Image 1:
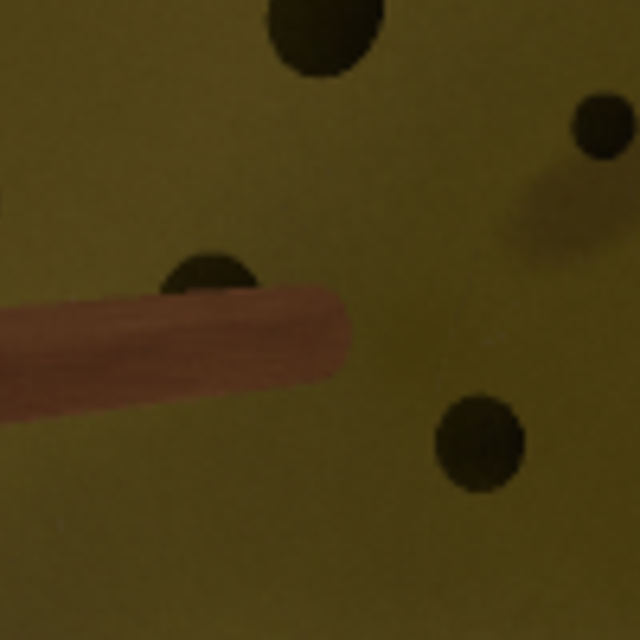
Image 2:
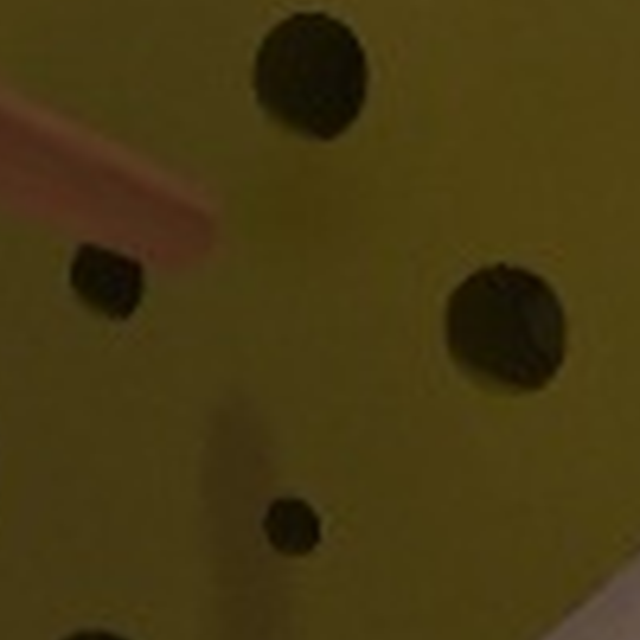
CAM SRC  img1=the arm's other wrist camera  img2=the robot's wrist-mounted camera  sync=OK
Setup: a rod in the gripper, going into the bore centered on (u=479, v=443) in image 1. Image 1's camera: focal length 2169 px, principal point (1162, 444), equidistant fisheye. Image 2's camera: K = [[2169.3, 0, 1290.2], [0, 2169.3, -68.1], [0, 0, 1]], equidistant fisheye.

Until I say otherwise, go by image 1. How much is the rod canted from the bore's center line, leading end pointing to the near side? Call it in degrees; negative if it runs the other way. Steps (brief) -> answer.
Leading end at (313, 332)
20 mm back along its center line: (115, 353)
If it were straight, that would be at (171, 325)
The difference has a component of 60.5 px to the far side
At about 13.47 px/mm, that's 60.5 / 13.47 = 4.5 mm
Its tail end leans asin(4.5 / 20) = 13° that way, so its leading end points to the near side
So: 13
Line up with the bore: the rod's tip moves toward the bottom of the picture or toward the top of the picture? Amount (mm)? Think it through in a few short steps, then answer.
Leading end at (313, 332), bore at (479, 443)
Gap along the axis ≈ 8.2 mm
Pushed straight in, it lands at (362, 335)
Its miss has a component of 108.9 px toward the top of the picture
Scale that way ≈ 13.84 px/mm
Offset = 108.9 / 13.84 = 7.9 mm
So: down, 7.9 mm
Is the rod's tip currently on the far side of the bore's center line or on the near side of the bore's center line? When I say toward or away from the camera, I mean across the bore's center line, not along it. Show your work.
Image 1: leading end at (313, 332), bore at (479, 443)
Image 2: leading end at (178, 227), bore at (107, 278)
Let g be the gap along the axis, d the offset away from image 1's camera, and s the offset downward in image 1
s ≈ -7.9 mm
In image 1 it looks 11.3 mm out along the axis: 0.38 g + 0.92 d + 0.06 s = 11.3
In image 2 it looks -5.9 mm out along the axis: 0.52 g - 0.5 d + 0.69 s = -5.9
Solving: g = 8.2 mm, d = 9.4 mm
So: far side
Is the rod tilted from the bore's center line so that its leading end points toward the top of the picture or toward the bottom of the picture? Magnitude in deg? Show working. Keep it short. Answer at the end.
Leading end at (313, 332)
20 mm back along its center line: (115, 353)
If it were straight, that would be at (171, 325)
The difference has a component of 26.7 px toward the bottom of the picture
At about 16.29 px/mm, that's 26.7 / 16.29 = 1.6 mm
Its tail end leans asin(1.6 / 20) = 5° that way, so its leading end points toward the top of the picture
So: up, 5°
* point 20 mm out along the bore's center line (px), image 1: (362, 451)
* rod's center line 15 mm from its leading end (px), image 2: (82, 184)
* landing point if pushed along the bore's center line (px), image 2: (228, 221)
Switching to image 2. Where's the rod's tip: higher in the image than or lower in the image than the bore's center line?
higher
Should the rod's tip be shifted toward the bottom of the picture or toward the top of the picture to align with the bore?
down
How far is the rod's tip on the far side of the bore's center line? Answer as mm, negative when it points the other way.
-11.8
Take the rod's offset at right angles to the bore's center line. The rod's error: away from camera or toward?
Toward the camera.
